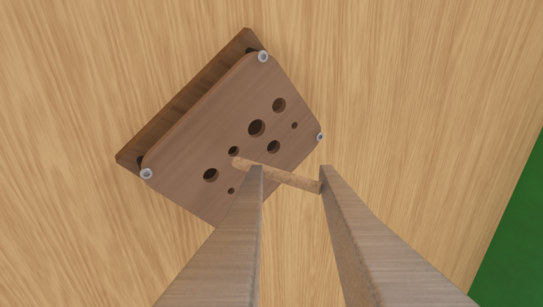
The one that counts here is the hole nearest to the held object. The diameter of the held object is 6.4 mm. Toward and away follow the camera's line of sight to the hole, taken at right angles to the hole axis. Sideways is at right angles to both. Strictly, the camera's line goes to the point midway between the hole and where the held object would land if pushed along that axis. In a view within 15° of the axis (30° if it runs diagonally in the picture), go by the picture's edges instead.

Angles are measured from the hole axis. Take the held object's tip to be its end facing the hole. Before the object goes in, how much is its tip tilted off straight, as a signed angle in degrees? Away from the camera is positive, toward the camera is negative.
-21°
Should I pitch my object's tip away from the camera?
Yes.
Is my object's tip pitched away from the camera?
No.
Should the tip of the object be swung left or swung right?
It should be swung right.
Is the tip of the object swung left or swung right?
It's swung left.
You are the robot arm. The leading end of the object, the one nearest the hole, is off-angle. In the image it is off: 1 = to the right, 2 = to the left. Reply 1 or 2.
2
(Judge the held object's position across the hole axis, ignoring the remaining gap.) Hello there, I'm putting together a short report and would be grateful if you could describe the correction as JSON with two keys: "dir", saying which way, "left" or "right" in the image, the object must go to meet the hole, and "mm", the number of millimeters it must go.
{"dir": "right", "mm": 4}
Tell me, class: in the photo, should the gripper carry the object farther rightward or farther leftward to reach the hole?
It should carry it farther rightward.
